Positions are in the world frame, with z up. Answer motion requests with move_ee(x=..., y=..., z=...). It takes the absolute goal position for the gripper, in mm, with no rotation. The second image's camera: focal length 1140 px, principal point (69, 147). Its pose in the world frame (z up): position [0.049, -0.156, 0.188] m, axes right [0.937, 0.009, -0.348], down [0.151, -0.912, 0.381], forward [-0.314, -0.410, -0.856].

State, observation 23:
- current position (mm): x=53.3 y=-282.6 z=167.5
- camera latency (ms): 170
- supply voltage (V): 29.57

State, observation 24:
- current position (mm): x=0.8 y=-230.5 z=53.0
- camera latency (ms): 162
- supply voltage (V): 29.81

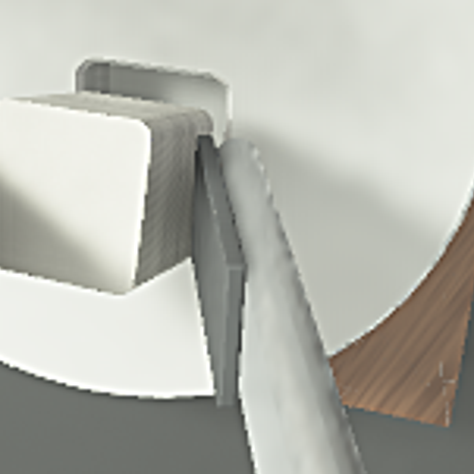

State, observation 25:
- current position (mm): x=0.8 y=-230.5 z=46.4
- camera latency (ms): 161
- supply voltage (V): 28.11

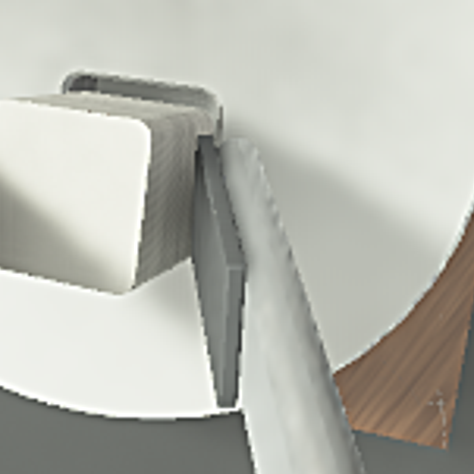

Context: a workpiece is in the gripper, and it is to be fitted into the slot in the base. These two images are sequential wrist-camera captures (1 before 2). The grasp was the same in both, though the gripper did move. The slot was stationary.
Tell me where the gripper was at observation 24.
x=0.8 y=-230.5 z=53.0
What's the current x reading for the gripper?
0.8 mm
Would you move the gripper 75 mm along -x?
move_ee(x=-74.2, y=-230.5, z=46.4)
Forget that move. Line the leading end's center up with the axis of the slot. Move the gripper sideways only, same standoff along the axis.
move_ee(x=-0.2, y=-230.1, z=46.4)
